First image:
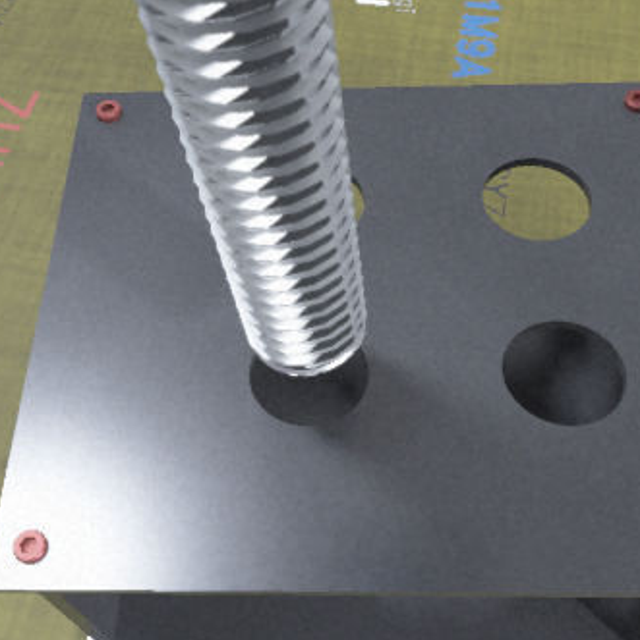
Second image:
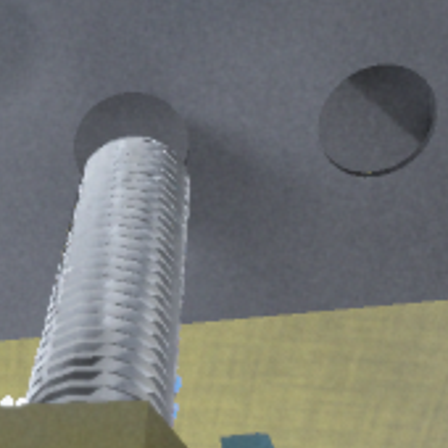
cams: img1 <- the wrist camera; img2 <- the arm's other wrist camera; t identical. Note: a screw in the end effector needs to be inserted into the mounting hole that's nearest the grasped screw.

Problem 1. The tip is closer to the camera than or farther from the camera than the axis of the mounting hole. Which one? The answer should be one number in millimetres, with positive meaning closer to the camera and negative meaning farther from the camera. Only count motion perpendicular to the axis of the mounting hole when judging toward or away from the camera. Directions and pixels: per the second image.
0
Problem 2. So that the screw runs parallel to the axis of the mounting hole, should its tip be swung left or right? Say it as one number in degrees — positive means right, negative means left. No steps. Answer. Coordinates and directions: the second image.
-5
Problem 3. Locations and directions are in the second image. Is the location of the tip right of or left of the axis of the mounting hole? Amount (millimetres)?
0 mm
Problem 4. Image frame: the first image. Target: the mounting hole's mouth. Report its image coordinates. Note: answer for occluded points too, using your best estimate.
[308, 372]
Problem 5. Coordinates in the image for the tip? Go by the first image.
[307, 328]
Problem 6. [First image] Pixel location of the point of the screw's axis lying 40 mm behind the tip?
[252, 79]
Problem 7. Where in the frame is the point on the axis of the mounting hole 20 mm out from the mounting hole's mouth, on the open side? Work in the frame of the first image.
[303, 291]
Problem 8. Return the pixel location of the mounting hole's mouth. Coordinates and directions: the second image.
[131, 148]
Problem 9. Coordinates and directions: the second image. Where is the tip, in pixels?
[135, 185]
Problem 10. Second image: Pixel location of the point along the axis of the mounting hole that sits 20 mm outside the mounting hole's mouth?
[134, 210]
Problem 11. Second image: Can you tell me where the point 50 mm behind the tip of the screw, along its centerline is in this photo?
[102, 387]
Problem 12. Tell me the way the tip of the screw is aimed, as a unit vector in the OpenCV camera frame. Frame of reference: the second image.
[0.11, -0.62, 0.78]
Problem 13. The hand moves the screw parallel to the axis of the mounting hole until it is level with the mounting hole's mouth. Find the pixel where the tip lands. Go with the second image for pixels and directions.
[133, 150]
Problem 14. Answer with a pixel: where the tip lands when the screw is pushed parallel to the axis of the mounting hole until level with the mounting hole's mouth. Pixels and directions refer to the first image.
[310, 374]
